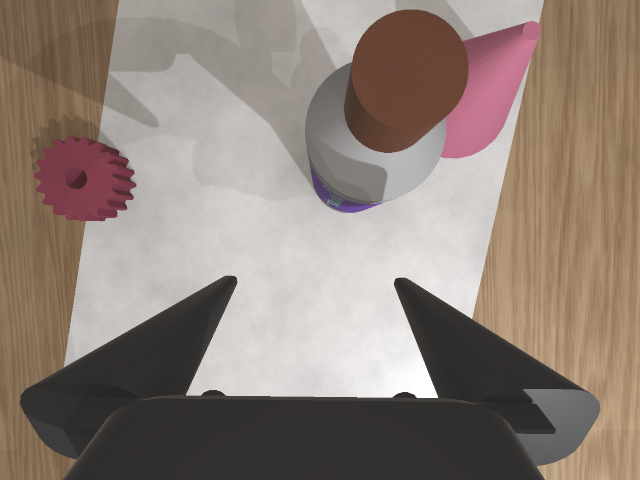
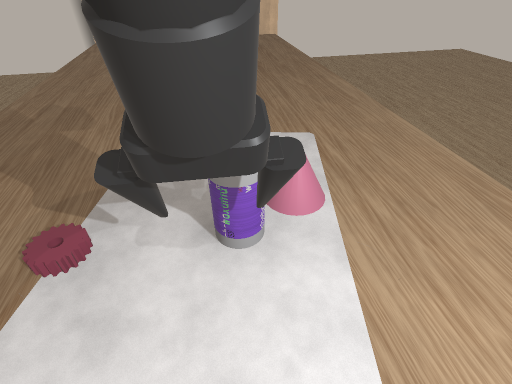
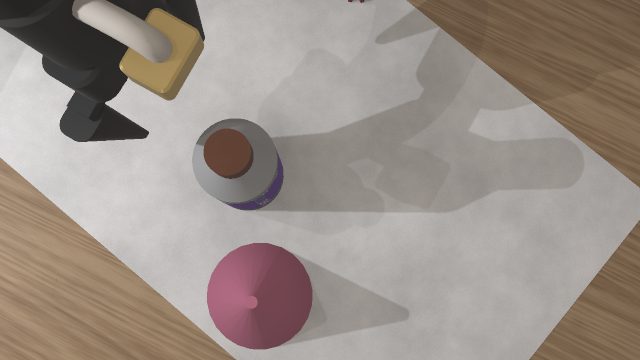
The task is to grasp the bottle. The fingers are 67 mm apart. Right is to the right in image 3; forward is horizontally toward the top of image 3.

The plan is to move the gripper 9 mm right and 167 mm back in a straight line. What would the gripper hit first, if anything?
The bottle
